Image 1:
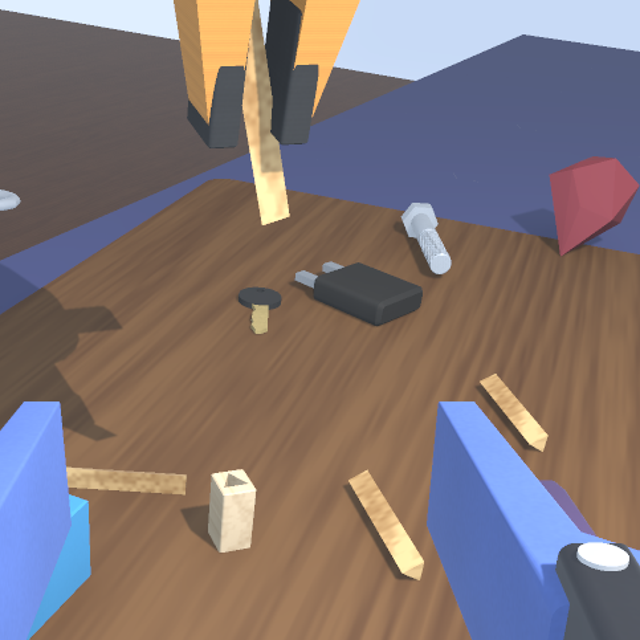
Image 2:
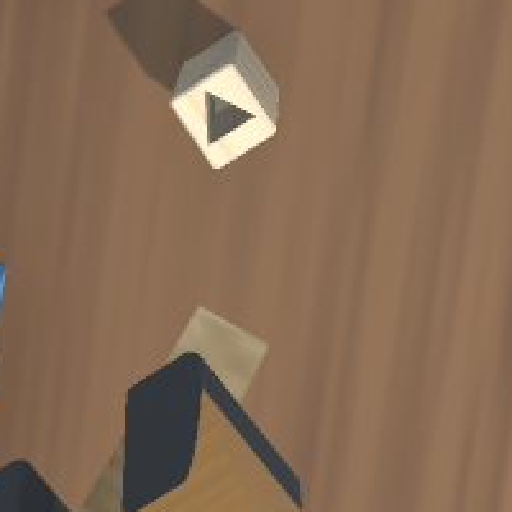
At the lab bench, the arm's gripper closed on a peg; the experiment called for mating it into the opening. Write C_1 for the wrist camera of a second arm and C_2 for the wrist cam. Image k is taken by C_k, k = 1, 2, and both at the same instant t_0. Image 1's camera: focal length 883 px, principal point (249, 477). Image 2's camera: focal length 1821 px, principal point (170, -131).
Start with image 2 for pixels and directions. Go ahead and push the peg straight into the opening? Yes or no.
No. Tilt the peg's back end 11.1 deg right and 10.0 deg toward the camera, pivoting on its tip. Move the peg 4.5 mm left. Then slide it straight in.
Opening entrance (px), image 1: (233, 481)
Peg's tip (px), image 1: (272, 218)
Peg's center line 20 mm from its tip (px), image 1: (260, 139)
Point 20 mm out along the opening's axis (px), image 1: (238, 425)
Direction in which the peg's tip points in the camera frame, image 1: [0.17, 0.76, 0.63]
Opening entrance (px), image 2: (222, 117)
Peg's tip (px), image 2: (224, 342)
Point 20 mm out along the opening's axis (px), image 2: (214, 156)
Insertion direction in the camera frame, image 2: [0.08, -0.12, 0.99]
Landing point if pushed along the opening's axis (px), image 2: (254, 119)
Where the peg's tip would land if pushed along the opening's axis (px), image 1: (247, 484)
